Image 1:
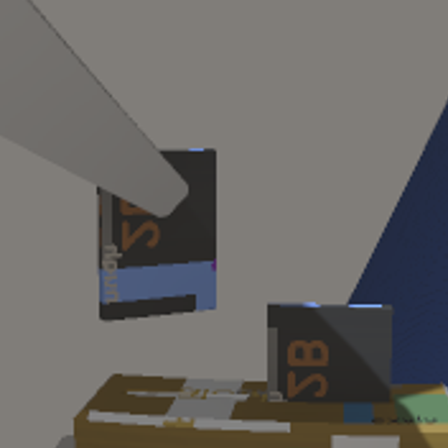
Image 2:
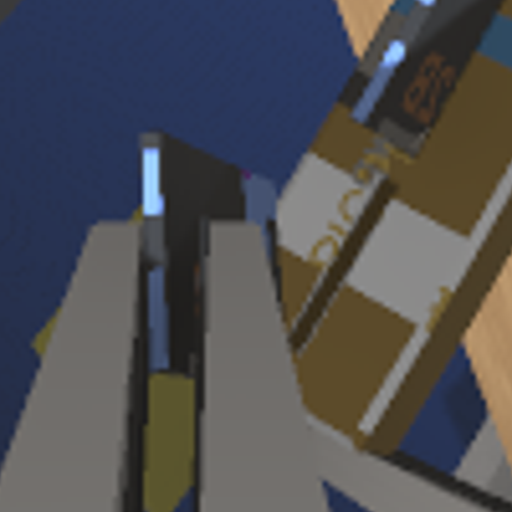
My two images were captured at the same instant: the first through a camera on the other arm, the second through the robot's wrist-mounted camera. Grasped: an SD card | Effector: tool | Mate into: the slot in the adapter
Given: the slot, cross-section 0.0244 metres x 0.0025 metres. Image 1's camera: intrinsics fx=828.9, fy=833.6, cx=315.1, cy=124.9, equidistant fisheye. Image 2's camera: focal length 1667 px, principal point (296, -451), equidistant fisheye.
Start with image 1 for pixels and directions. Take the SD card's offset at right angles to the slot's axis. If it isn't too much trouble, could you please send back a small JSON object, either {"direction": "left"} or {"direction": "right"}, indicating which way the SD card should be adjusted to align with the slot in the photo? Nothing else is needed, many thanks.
{"direction": "right"}
